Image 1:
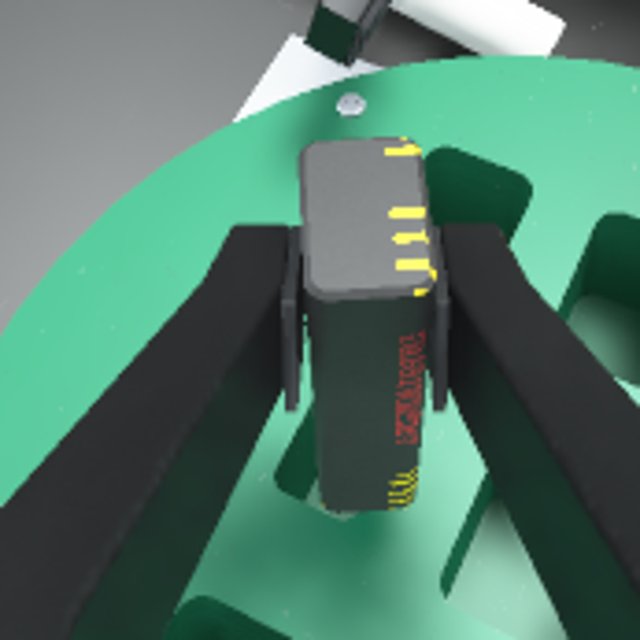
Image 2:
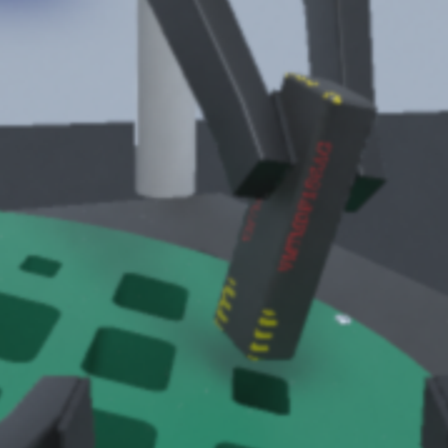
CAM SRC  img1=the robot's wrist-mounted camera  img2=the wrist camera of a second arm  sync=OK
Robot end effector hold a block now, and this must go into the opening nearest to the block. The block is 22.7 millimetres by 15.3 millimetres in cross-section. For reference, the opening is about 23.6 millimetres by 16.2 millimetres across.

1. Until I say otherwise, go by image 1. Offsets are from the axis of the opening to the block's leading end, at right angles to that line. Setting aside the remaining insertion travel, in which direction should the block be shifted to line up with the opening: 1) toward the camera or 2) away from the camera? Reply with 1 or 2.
2
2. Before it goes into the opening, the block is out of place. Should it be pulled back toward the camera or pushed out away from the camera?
Pushed out
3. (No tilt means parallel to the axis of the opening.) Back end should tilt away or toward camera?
toward
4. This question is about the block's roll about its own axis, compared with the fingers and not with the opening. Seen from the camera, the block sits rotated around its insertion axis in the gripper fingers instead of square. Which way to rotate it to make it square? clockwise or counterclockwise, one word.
clockwise
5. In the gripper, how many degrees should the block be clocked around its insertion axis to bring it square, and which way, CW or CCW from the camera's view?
4.2° CW
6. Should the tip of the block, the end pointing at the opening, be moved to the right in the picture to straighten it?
Yes
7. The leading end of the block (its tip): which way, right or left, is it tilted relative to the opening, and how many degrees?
Left, 1.6°
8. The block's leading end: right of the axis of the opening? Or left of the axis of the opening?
Right
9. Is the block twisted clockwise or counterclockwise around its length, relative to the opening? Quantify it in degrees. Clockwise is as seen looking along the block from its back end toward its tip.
Counterclockwise, 30.2°
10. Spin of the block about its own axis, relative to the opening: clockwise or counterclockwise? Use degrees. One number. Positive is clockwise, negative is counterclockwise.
-30.2
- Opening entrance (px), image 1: (341, 444)
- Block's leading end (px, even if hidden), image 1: (364, 444)
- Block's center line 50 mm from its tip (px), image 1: (364, 289)
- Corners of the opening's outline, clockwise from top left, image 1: (330, 367), (412, 404), (352, 526), (267, 484)
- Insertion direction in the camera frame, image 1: [0.02, 0.57, 0.82]
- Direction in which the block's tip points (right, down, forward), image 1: [0.00, 0.60, 0.80]
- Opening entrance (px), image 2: (260, 390)
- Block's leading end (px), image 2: (252, 340)
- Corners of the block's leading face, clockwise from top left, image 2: (213, 320), (255, 321), (293, 360), (249, 360)
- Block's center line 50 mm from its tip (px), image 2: (308, 162)
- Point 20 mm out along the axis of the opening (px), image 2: (282, 324)
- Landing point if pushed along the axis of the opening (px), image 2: (239, 381)
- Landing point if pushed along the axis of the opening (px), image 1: (365, 471)
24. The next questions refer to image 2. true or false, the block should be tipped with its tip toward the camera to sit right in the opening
true
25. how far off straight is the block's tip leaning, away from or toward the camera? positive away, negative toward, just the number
+2.9°
